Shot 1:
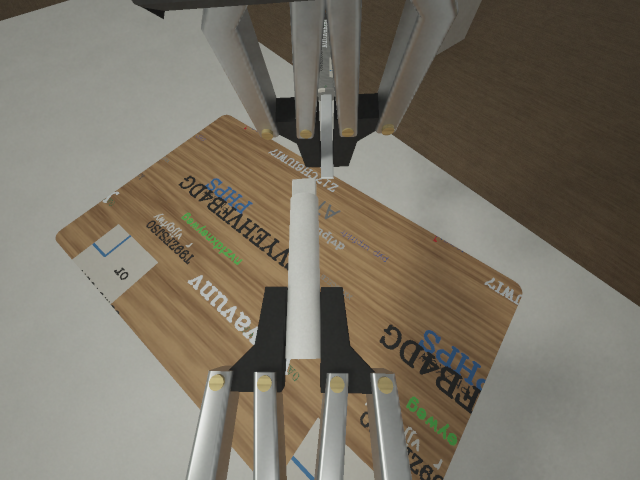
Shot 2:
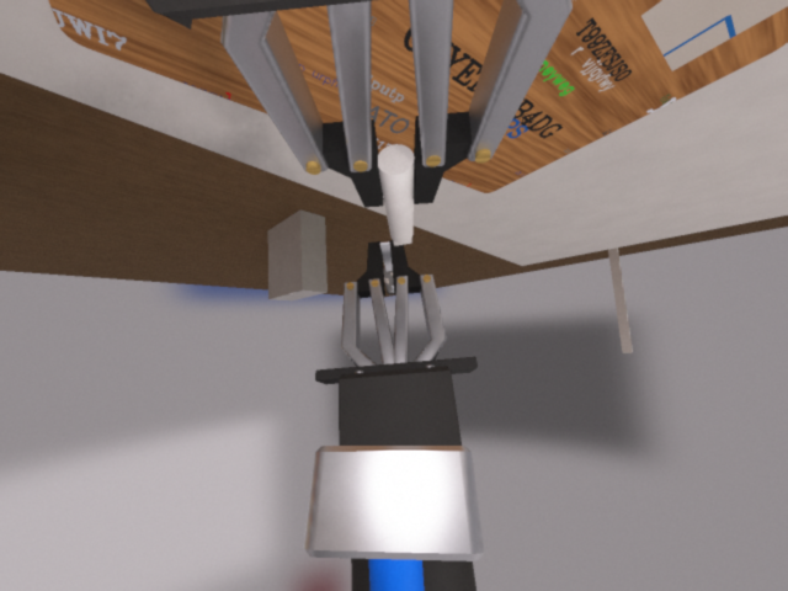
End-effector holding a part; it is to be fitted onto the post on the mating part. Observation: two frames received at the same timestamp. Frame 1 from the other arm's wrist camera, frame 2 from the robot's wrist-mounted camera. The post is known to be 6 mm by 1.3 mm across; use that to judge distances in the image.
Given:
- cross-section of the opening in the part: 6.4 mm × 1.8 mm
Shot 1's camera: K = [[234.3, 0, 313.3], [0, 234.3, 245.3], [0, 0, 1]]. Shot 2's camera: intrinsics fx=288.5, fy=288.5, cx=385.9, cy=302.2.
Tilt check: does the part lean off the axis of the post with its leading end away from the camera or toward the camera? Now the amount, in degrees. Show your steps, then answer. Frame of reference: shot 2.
Leading end at (402, 239)
50 mm back along its center line: (398, 196)
If it were straight, that would be at (401, 192)
The difference has a component of 4.0 px toward the camera
At about 2.16 px/mm, that's 4.0 / 2.16 = 1.9 mm
Its tail end leans asin(1.9 / 50) = 2° that way, so its leading end points away from the camera
Final answer: 2° away

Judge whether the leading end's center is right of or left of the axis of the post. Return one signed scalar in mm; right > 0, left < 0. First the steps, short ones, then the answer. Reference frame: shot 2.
Leading end at (402, 239), post at (384, 243)
Gap along the axis ≈ 1.8 mm
Pushed straight on, it lands at (402, 241)
Its miss has a component of 17.8 px right
Scale that way ≈ 1.67 px/mm
Offset = 17.8 / 1.67 = 10.7 mm
Final answer: 10.7
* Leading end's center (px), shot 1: (304, 182)
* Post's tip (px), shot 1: (327, 178)
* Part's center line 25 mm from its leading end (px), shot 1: (304, 229)
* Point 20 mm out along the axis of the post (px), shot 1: (327, 216)
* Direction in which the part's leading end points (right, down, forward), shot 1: [-0.01, -0.92, 0.39]
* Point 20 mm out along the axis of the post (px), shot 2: (382, 228)
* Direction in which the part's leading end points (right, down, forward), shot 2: [0.09, 0.15, 0.99]
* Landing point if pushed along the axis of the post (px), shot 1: (304, 179)

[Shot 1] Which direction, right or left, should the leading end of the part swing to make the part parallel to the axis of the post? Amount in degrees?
1° right
